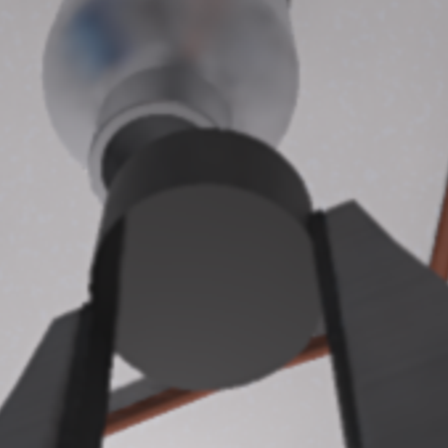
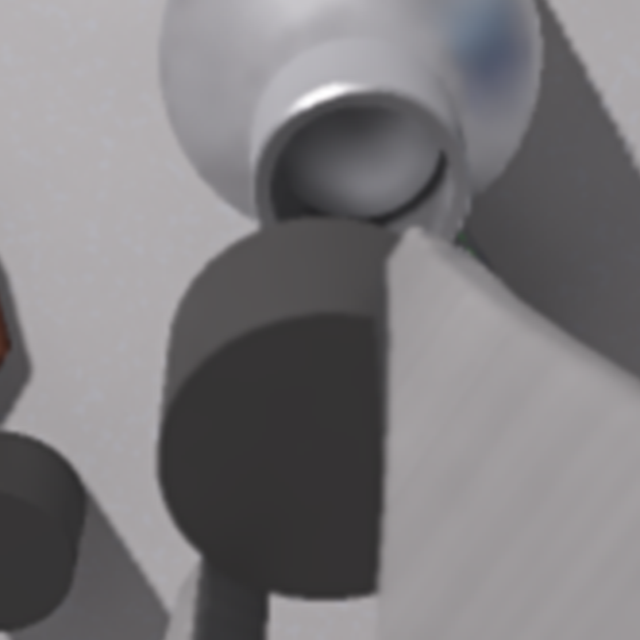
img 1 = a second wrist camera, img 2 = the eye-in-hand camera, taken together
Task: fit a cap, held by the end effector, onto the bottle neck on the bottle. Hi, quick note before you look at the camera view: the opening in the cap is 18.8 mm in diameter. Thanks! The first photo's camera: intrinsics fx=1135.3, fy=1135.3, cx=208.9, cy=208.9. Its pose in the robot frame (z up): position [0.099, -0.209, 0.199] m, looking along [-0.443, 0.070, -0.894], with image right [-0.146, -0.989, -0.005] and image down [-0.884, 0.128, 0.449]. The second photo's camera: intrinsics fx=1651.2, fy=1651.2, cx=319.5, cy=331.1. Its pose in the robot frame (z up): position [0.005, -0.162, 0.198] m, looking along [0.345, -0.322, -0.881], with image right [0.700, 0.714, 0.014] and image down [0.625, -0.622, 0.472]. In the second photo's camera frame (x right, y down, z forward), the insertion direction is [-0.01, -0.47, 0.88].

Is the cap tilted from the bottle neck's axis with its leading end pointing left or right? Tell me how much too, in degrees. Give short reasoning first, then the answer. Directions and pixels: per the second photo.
Leading end at (321, 355)
10 mm back along its center line: (326, 431)
If it were straight, that would be at (324, 430)
The difference has a component of 2.2 px right
At about 15.39 px/mm, that's 2.2 / 15.39 = 0.1 mm
Its tail end leans asin(0.1 / 10) = 1° that way, so its leading end points left
Answer: 1° left
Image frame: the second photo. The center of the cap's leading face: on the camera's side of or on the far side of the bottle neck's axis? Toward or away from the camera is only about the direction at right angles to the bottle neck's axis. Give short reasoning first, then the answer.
The second photo: leading end at (321, 355), bottle neck at (361, 191)
The first photo: leading end at (208, 224), bottle neck at (161, 170)
Let g be the gap along the axis, d the offset away from the second photo's camera, and s the offset to the right in the second photo
s ≈ -3.6 mm
In the second photo it looks 11.2 mm out along the axis: 0.4 g + 0.92 d + 0.03 s = 11.2
In the first photo it looks 5.0 mm out along the axis: 0.42 g - 0.81 d - 0.4 s = 5.0
Solving: g = 17.5 mm, d = 4.7 mm
Answer: Far side
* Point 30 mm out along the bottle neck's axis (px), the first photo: (147, 305)
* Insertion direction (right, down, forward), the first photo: [0.01, -0.45, 0.89]
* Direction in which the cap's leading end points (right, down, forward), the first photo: [0.01, -0.43, 0.90]
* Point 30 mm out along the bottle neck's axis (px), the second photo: (378, 382)
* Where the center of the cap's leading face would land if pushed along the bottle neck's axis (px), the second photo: (318, 248)
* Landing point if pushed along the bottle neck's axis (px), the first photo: (209, 155)
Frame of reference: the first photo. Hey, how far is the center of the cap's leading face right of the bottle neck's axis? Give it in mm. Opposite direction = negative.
5.5
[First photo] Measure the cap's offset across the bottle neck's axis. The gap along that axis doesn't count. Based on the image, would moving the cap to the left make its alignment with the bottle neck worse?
No
